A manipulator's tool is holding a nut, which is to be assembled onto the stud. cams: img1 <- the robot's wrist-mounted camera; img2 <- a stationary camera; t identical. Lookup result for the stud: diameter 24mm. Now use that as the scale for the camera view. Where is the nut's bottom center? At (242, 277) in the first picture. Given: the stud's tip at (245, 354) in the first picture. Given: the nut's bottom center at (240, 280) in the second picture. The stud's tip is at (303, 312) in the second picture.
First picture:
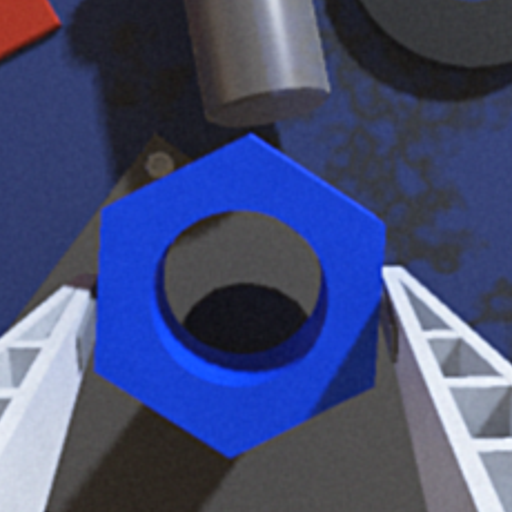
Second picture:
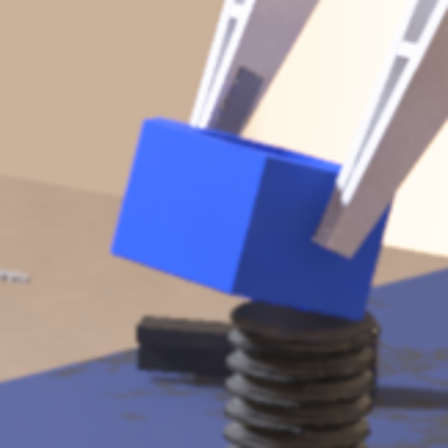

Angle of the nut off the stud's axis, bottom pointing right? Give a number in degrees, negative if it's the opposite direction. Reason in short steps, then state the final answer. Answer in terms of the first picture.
Bottom at (242, 277)
20 mm back along its center line: (239, 298)
If it were straight, that would be at (242, 265)
The difference has a component of 2.6 px left
At about 7.34 px/mm, that's 2.6 / 7.34 = 0.4 mm
Its top leans asin(0.4 / 20) = 1° that way, so its bottom points right
Final answer: 1

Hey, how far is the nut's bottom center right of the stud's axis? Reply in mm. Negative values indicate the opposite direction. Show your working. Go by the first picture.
Bottom at (242, 277), stud at (245, 354)
Gap along the axis ≈ 6.0 mm
Pushed straight on, it lands at (242, 280)
Its miss has a component of 3.7 px left
Scale that way ≈ 6.27 px/mm
Offset = 3.7 / 6.27 = 0.6 mm
Final answer: -0.6

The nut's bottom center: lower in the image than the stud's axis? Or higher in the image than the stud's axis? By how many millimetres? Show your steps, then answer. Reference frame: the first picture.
Bottom at (242, 277), stud at (245, 354)
Gap along the axis ≈ 6.0 mm
Pushed straight on, it lands at (242, 280)
Its miss has a component of 74.8 px up in the image
Scale that way ≈ 6.29 px/mm
Offset = 74.8 / 6.29 = 11.9 mm
Final answer: Higher, 11.9 mm

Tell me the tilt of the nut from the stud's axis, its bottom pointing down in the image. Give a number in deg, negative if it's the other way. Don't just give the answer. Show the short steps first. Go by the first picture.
Bottom at (242, 277)
20 mm back along its center line: (239, 298)
If it were straight, that would be at (242, 265)
The difference has a component of 32.5 px down in the image
At about 7.33 px/mm, that's 32.5 / 7.33 = 4.4 mm
Its top leans asin(4.4 / 20) = 13° that way, so its bottom points up in the image
Final answer: -13

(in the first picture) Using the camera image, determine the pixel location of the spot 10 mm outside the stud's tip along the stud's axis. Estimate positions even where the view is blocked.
(245, 354)

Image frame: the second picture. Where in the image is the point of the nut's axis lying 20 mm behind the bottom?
(273, 153)

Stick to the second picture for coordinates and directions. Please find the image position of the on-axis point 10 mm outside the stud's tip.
(307, 249)

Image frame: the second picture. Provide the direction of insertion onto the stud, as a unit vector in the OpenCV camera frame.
[-0.04, 0.98, 0.21]

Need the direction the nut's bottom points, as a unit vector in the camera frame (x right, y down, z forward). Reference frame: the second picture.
[-0.25, 0.96, 0.12]

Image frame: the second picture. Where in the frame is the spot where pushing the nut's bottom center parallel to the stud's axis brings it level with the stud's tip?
(238, 318)

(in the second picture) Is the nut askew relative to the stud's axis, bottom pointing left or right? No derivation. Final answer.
Left
